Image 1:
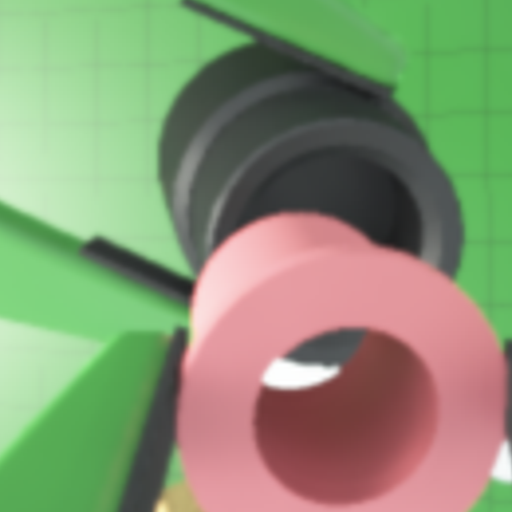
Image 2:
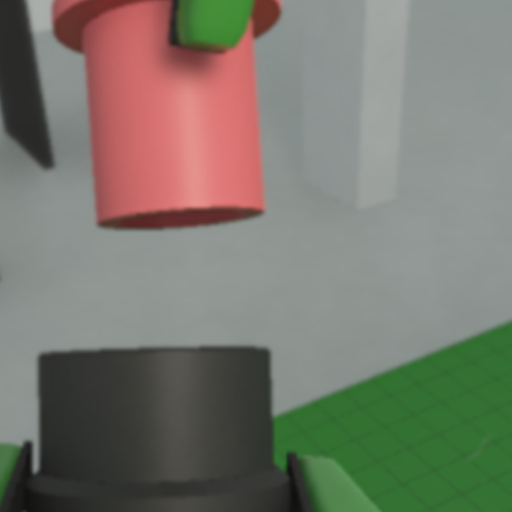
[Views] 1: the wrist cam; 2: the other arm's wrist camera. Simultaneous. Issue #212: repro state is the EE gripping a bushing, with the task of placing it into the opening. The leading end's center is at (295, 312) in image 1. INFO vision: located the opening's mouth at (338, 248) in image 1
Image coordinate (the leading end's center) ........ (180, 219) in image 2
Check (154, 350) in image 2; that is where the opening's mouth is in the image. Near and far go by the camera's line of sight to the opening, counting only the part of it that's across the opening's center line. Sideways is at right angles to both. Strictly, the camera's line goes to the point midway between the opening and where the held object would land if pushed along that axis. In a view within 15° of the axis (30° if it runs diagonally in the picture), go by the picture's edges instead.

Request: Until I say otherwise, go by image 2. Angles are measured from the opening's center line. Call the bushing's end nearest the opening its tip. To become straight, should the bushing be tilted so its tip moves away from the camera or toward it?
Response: It should be tilted so its tip moves toward the camera.

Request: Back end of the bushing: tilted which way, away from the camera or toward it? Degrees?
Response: Toward the camera, 3°

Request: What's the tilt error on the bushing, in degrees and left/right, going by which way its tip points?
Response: 3° right

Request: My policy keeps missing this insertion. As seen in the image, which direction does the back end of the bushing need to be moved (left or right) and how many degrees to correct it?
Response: Right, 3 degrees

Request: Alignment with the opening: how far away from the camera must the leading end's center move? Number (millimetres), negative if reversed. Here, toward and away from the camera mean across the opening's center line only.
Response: 5.9

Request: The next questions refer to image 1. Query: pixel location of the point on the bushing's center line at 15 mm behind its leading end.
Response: (329, 382)

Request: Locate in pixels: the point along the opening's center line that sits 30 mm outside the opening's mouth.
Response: (435, 393)

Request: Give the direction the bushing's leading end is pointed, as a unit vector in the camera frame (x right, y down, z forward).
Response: [-0.18, -0.19, 0.97]

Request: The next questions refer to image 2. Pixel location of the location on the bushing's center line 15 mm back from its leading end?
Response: (169, 68)

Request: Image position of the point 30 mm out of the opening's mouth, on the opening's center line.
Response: (147, 70)

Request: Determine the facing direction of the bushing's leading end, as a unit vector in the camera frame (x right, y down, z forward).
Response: [0.07, 1.00, 0.01]

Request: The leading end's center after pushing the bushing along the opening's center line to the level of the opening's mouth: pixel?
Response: (183, 348)

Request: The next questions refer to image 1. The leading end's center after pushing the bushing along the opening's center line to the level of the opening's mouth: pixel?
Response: (267, 258)
